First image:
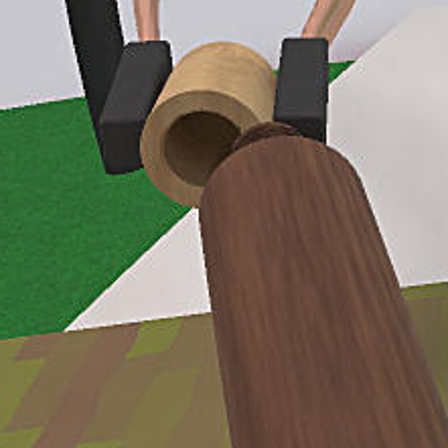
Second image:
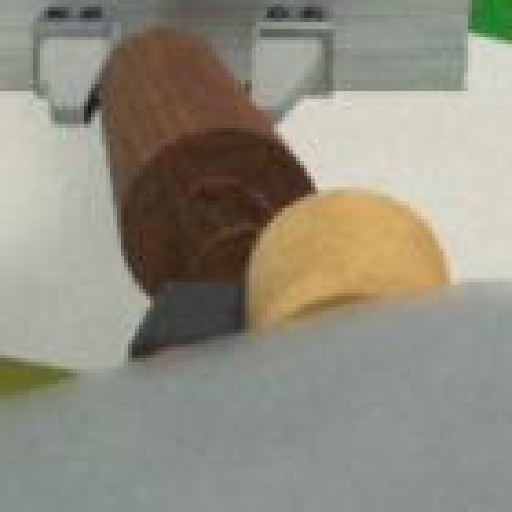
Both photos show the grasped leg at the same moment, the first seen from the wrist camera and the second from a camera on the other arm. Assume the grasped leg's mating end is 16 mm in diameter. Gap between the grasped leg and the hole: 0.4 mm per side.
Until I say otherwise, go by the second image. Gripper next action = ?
Swing the grasped leg's rear end 11° right and 3° toward the camera, pivoting on its leading end. Move the grasped leg 13.1 mm right and 0.6 mm toward the camera. Then guide it straight in.
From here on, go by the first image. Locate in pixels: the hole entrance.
x=204, y=151
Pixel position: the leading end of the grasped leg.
x=269, y=156
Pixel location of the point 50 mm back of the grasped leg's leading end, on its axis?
x=303, y=294
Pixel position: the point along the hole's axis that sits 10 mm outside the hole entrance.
x=196, y=171
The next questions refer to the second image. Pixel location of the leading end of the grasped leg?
x=246, y=283
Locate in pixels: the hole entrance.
x=347, y=283
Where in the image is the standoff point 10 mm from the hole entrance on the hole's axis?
x=344, y=253
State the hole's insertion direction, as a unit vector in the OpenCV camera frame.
[0.00, 0.23, -0.97]
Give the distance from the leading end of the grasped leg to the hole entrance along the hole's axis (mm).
1.5 mm
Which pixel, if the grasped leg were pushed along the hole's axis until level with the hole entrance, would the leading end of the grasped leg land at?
x=246, y=287
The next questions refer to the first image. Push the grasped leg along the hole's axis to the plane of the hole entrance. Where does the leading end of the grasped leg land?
x=269, y=153
